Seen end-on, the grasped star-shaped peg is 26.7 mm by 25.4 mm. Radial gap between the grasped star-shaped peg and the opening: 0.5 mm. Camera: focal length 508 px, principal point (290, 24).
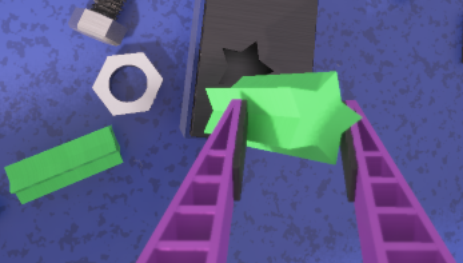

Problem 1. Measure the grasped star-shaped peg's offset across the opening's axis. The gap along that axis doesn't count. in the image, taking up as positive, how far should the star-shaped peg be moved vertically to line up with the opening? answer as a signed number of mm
+19.7 mm
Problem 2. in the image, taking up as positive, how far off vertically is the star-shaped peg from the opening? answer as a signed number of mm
-19.7 mm
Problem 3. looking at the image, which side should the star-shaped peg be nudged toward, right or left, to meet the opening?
right
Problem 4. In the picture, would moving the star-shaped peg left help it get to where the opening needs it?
No
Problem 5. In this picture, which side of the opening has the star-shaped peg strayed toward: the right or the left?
It has strayed toward the left.
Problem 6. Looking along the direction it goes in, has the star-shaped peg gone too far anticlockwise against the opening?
Yes
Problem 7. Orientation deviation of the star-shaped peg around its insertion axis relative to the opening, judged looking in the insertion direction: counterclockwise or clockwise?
counterclockwise
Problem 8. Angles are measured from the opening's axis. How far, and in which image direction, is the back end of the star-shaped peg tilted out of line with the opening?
17.2° to the right
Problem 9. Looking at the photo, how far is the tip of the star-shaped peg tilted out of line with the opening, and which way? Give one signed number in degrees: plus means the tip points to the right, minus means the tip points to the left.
-17.2°
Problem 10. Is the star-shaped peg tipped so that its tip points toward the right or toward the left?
Its tip points toward the left.
